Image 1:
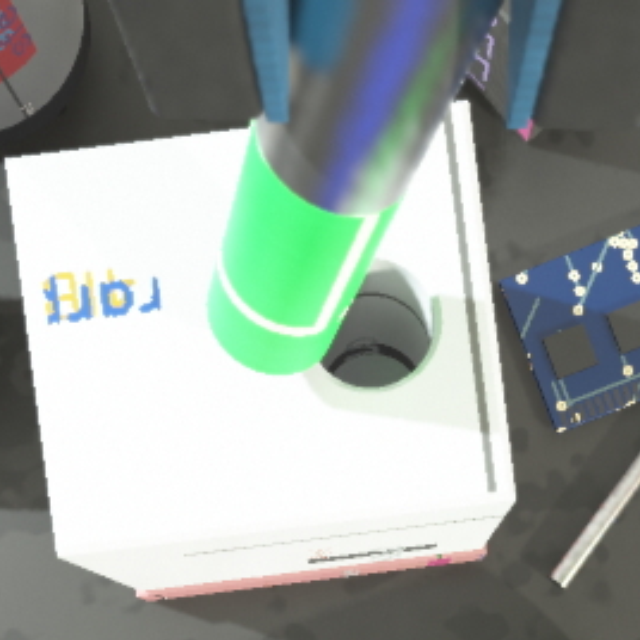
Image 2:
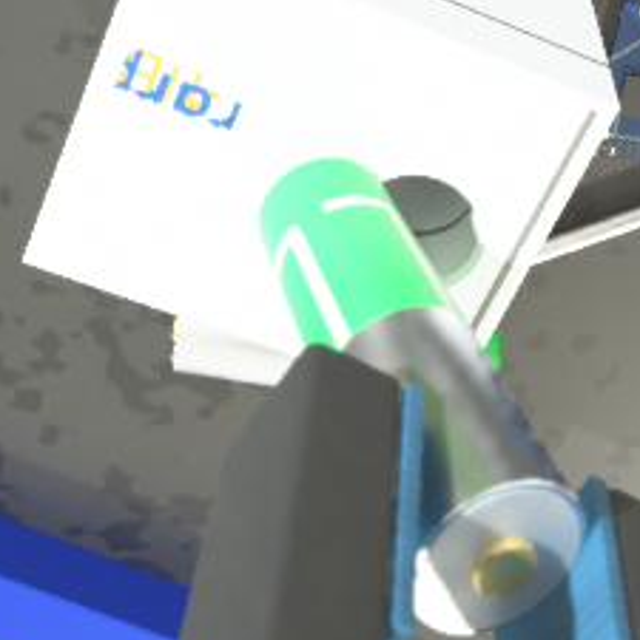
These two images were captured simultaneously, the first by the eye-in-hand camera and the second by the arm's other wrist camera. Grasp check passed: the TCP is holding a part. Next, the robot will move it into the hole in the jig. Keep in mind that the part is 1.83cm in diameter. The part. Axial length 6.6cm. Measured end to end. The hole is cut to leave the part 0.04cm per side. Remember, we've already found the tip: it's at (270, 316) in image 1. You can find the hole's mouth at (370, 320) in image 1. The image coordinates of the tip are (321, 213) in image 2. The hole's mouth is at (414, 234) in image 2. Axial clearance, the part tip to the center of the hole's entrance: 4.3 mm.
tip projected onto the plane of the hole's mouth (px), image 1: (273, 327)
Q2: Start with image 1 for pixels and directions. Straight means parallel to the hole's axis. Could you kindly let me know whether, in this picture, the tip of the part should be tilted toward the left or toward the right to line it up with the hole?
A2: The tip should be tilted toward the right.
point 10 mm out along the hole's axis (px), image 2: (411, 275)
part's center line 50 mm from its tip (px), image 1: (375, 37)
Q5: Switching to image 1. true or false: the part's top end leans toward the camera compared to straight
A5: false
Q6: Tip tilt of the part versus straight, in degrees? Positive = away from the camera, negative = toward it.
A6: -8°
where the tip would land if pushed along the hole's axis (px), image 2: (324, 197)
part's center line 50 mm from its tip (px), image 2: (446, 454)
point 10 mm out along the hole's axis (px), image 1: (369, 293)
